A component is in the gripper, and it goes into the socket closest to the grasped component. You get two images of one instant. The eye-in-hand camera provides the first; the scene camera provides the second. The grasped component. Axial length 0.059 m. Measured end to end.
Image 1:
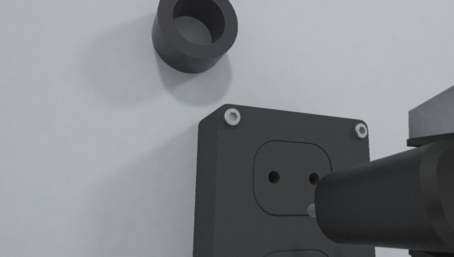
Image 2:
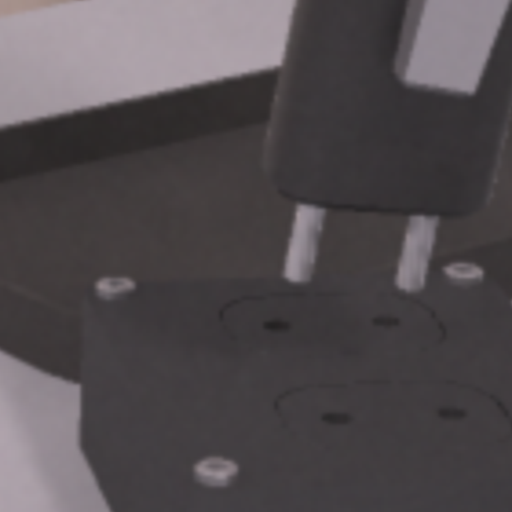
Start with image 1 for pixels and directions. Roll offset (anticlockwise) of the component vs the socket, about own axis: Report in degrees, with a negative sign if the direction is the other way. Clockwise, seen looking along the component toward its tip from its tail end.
0
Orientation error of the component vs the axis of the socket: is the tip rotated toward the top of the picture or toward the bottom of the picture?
down
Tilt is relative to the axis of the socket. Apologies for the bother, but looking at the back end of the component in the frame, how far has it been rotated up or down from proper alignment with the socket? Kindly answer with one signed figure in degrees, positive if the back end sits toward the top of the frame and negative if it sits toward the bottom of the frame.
+7°
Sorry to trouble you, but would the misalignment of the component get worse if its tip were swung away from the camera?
Yes
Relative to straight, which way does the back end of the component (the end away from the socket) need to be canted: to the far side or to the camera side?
Far side
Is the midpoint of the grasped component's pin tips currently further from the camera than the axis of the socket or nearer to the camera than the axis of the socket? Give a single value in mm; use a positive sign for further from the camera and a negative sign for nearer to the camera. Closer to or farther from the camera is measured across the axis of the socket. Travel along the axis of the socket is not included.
5.3
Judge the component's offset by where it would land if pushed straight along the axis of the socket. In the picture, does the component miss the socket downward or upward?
It misses downward in the picture.
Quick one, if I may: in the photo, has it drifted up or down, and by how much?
Down, 11.7 mm
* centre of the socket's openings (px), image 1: (294, 178)
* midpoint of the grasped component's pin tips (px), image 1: (336, 210)
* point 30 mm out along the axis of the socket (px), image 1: (344, 176)
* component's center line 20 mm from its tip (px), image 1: (374, 207)
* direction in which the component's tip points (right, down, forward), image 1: [-0.23, 0.29, 0.93]
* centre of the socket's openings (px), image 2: (394, 415)
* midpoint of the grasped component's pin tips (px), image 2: (352, 283)
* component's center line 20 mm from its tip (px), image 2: (377, 173)
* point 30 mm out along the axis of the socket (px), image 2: (405, 242)
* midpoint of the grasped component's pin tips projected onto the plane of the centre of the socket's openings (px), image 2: (346, 391)
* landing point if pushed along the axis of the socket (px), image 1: (305, 207)
